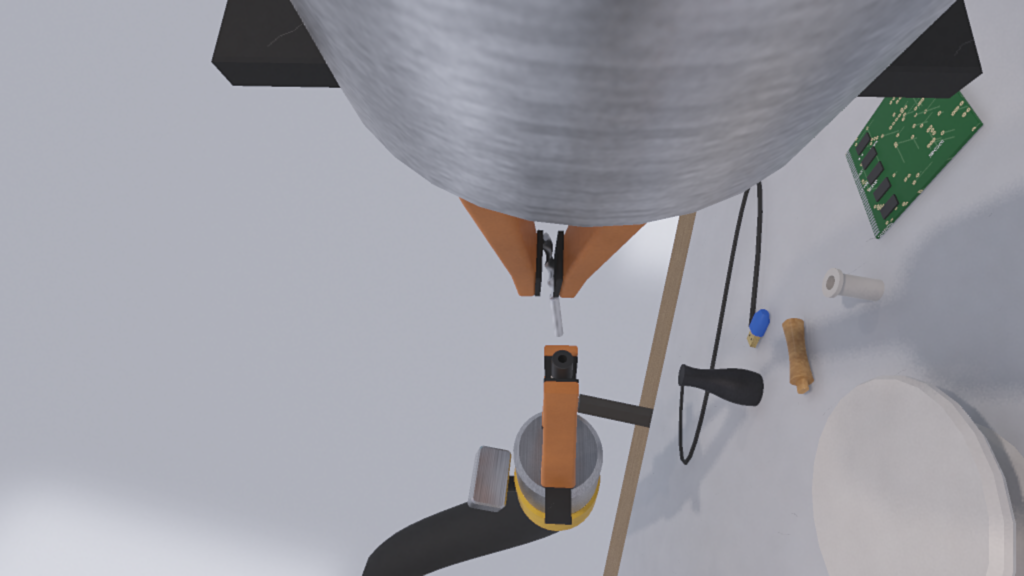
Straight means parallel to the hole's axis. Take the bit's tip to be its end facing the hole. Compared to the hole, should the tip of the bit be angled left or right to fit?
Left.
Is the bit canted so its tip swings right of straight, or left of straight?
Right
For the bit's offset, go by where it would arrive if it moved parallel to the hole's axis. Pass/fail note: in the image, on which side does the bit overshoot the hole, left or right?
Left
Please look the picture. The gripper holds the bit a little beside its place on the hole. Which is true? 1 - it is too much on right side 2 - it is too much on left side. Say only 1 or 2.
2
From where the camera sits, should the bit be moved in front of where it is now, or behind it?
behind
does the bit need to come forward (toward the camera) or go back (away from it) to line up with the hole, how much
back, 2 mm
